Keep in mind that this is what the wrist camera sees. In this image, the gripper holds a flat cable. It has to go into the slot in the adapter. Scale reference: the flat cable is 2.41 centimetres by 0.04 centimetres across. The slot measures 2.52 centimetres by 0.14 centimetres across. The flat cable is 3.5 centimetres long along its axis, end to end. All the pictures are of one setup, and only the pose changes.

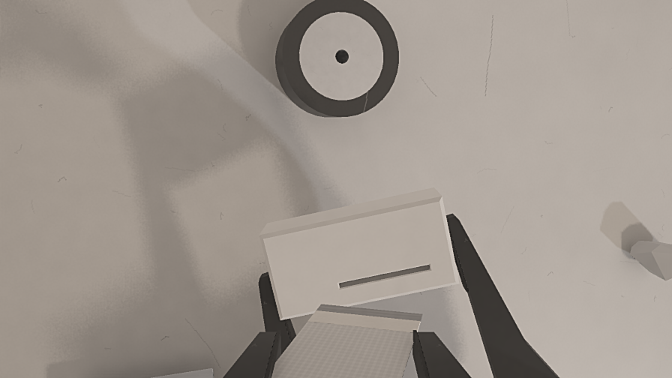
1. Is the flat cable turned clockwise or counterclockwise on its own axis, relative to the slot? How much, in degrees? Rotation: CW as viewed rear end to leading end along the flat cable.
12.2° clockwise

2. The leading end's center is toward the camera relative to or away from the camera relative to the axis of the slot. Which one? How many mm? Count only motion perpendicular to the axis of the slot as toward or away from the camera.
0.0 mm

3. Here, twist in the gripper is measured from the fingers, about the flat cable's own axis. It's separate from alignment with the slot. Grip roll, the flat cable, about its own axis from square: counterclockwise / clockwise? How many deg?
0.3° counterclockwise
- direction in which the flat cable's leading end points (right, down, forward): [0.27, -0.19, 0.94]

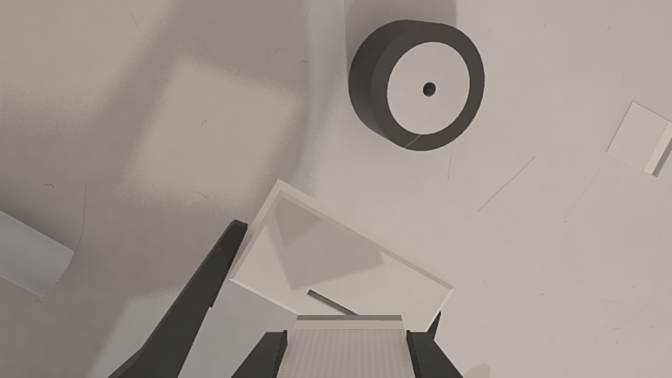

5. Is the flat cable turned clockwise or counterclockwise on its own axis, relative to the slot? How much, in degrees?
31.6° counterclockwise

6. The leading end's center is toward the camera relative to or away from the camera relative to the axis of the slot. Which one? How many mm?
2.8 mm toward

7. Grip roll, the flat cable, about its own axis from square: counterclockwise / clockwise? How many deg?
0.4° counterclockwise
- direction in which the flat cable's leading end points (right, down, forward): [0.04, -0.09, 1.00]

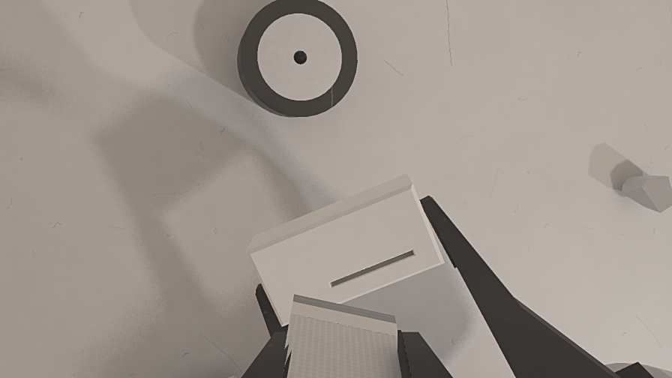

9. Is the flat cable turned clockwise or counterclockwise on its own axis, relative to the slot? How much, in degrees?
36.1° clockwise

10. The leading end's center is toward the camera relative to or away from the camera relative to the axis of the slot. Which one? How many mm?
1.7 mm toward

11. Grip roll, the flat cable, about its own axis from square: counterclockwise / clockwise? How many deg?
13.6° clockwise
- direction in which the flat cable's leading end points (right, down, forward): [0.00, -0.24, 0.97]

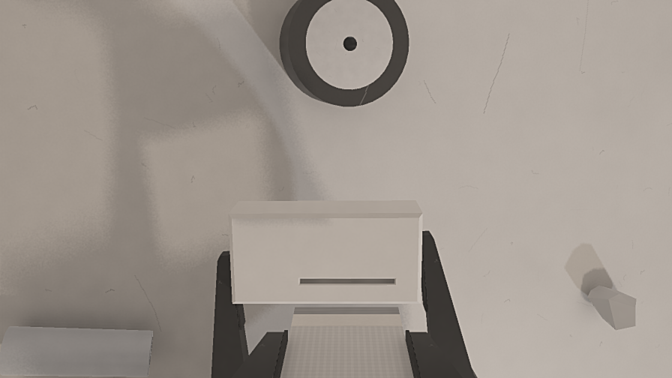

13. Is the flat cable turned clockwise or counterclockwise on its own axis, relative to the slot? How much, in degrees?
0.0°

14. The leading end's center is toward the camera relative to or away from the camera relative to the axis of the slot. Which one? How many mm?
0.1 mm toward

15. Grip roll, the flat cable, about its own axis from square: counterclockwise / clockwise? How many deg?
0.0°
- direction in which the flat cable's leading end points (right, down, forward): [0.02, -0.21, 0.98]

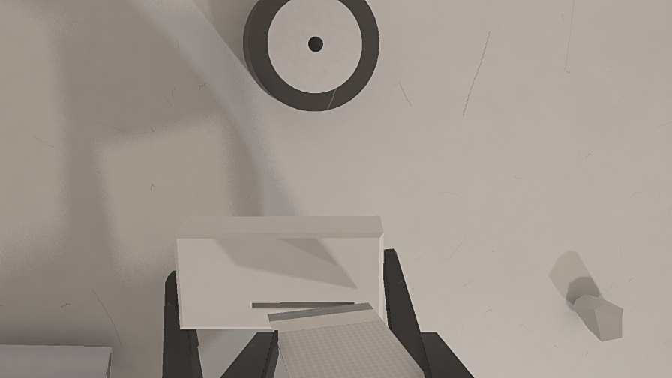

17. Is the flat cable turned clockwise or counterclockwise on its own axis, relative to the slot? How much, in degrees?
0.0°

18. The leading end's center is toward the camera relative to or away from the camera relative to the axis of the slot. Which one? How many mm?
2.5 mm toward

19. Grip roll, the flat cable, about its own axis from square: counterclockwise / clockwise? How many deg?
0.1° counterclockwise
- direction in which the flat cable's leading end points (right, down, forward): [-0.25, -0.20, 0.95]

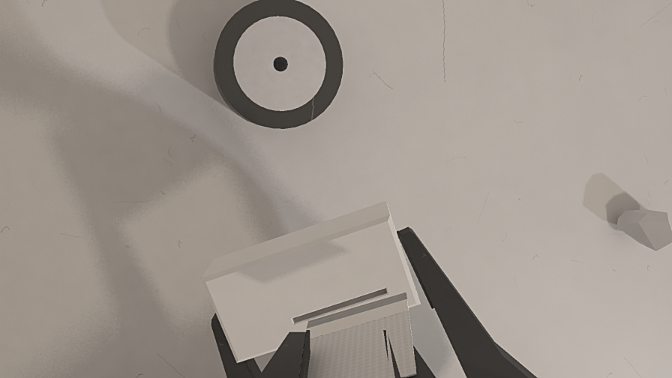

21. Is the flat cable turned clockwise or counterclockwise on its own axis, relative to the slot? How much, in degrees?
0.2° clockwise

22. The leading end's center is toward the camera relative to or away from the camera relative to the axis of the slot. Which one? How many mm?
4.3 mm toward

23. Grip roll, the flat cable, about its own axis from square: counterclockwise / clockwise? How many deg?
18.8° counterclockwise
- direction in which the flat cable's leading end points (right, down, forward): [0.07, -0.21, 0.97]
